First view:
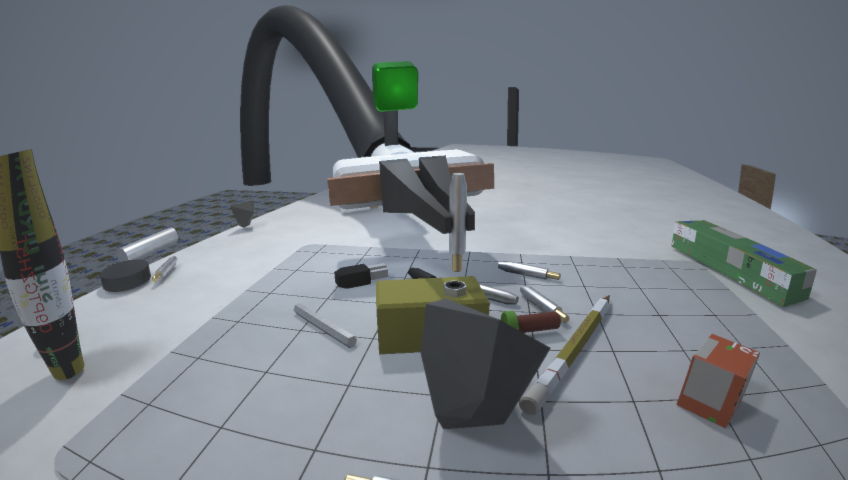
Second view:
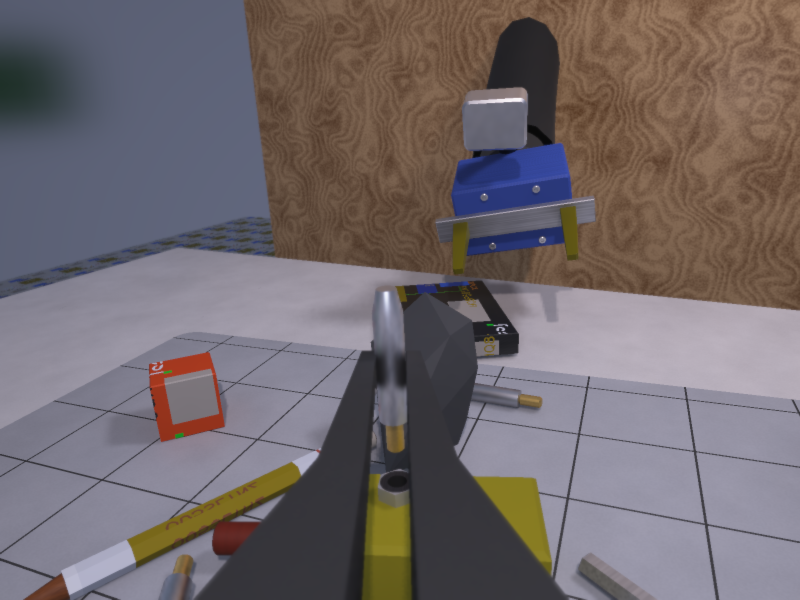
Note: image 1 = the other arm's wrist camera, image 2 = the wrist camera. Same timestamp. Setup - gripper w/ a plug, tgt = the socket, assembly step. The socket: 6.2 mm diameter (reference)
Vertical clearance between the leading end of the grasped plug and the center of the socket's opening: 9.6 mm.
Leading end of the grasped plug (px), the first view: (456, 270)
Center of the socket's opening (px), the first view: (455, 284)
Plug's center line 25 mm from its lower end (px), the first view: (457, 226)
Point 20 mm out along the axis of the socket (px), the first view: (455, 250)
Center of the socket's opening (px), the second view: (397, 481)
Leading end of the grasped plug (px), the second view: (396, 449)
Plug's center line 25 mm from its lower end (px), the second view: (391, 377)
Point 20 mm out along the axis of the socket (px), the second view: (393, 425)
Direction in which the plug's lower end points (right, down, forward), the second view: [0.05, 0.95, 0.32]
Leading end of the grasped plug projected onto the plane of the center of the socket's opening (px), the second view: (397, 475)
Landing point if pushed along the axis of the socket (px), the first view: (456, 287)

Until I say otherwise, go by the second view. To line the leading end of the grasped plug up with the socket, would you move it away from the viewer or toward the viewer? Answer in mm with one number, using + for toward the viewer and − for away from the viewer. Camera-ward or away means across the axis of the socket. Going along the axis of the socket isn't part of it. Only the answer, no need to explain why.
3.0

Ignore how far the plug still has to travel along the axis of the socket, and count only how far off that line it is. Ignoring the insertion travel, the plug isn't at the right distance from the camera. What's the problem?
It's too far from the camera.

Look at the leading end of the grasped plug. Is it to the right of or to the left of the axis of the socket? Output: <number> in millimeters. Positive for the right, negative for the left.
0.2

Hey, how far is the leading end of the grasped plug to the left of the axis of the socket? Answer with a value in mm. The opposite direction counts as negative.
-0.2
